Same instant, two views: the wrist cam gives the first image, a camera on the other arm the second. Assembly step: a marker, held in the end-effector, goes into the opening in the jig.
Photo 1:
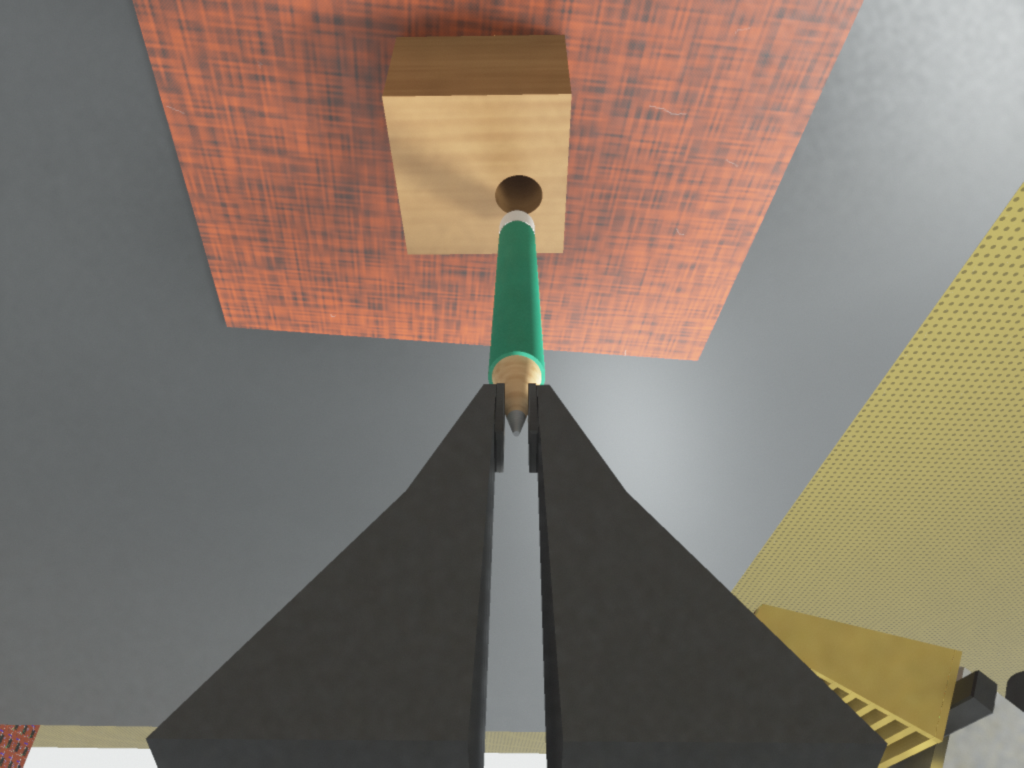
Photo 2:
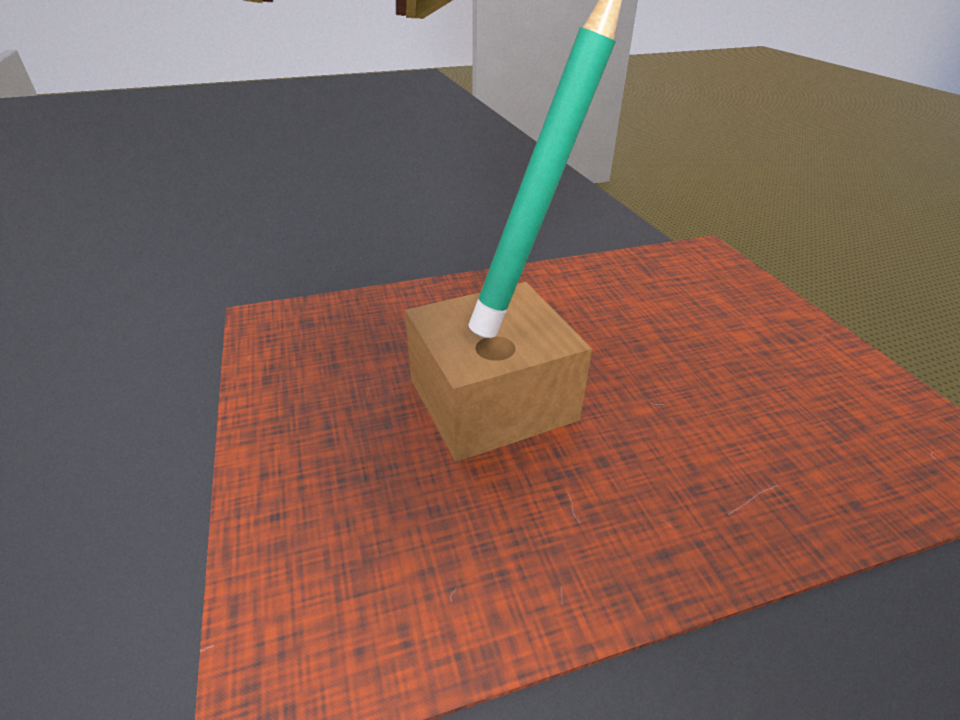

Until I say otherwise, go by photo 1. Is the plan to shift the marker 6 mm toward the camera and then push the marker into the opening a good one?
No. Swing the marker's tail end 21 deg away from the camera, pivoting on its leading end. Then make that move, and push it straight in.
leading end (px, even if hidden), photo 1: (517, 227)
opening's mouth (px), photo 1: (518, 195)
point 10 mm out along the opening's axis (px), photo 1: (519, 211)
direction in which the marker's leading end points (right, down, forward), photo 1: [0.01, -0.49, 0.87]
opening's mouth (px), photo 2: (495, 348)
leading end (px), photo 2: (482, 331)
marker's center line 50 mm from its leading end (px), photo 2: (524, 223)
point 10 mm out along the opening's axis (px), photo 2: (496, 330)
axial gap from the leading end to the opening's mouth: 11 mm
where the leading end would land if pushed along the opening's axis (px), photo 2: (481, 350)
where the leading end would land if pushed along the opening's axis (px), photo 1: (516, 209)
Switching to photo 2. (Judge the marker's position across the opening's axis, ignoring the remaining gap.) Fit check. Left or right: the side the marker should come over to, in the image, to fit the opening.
Right
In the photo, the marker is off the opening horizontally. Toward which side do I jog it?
The right side
